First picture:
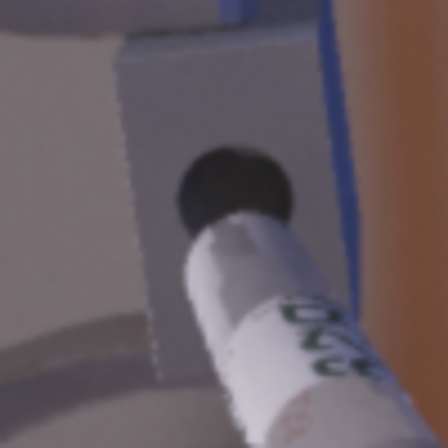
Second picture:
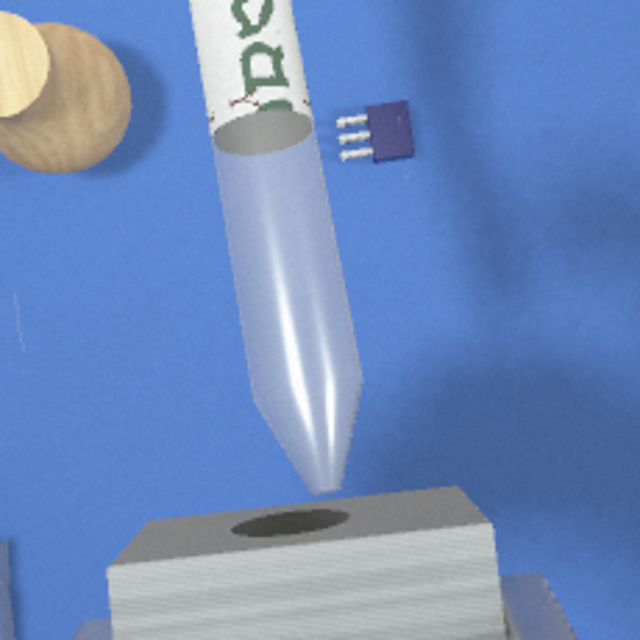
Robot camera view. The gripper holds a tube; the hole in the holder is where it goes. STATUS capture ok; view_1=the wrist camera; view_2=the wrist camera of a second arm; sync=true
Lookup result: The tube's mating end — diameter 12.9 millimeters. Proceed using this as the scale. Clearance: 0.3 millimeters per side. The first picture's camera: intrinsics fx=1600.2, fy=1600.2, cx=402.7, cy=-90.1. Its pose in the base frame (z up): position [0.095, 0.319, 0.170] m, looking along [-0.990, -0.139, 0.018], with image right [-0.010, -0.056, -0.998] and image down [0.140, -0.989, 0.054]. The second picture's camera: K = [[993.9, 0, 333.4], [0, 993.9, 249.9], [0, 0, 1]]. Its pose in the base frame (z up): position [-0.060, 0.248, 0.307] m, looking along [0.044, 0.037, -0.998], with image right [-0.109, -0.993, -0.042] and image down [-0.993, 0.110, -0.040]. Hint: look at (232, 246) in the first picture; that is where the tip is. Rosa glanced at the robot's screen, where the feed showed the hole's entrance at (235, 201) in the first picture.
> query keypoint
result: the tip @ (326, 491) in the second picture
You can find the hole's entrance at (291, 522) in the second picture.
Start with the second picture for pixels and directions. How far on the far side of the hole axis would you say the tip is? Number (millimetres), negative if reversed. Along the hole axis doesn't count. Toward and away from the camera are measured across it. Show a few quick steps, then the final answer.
The second picture: tip at (326, 491), hole at (291, 522)
The first picture: tip at (232, 246), hole at (235, 201)
Let g be the gap along the axis, d the offset away from the second picture's camera, and s the offset to the right in the second picture
s ≈ 4.3 mm
In the second picture it looks 2.8 mm out along the axis: 0.98 g + 0.18 d = 2.8
In the first picture it looks 0.9 mm across the axis (right is positive): 0.92 d + 0.39 s = 0.9
Solving: g = 3.0 mm, d = -0.8 mm
So: -0.8
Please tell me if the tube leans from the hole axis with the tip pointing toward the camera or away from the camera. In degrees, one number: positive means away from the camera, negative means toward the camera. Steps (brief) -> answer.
If it were straight, the tube would be seen about 81° from end-on
It's seen about 94° from end-on
Its back end leans 94 - 81 = 13° away from the camera, so its tip points toward the camera
So: -13
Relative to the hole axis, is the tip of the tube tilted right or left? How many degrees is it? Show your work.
Tip at (326, 491)
50 mm back along its center line: (255, 92)
If it were straight, that would be at (280, 55)
The difference has a component of 27.4 px left
At about 8.26 px/mm, that's 27.4 / 8.26 = 3.3 mm
Its back end leans asin(3.3 / 50) = 4° that way, so its tip points right
So: Right, 4 deg
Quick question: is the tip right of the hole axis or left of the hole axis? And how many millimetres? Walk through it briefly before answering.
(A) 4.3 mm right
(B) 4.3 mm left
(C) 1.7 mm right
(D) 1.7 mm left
Tip at (326, 491), hole at (291, 522)
Gap along the axis ≈ 3.0 mm
Pushed straight in, it lands at (329, 519)
Its miss has a component of 38.1 px right
Scale that way ≈ 8.94 px/mm
Offset = 38.1 / 8.94 = 4.3 mm
So: A
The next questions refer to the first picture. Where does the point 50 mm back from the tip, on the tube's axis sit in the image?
(307, 388)
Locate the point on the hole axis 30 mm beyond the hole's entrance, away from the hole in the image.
(210, 298)
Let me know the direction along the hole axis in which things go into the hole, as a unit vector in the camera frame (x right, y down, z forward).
[-0.02, -0.14, 0.99]
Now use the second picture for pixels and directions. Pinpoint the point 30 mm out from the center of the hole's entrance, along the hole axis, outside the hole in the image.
(263, 257)
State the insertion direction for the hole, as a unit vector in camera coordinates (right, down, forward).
[0.11, 0.99, -0.07]
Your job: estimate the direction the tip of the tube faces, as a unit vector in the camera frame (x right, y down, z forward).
[0.18, 0.94, -0.29]
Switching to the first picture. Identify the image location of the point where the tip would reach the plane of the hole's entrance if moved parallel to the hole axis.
(234, 237)
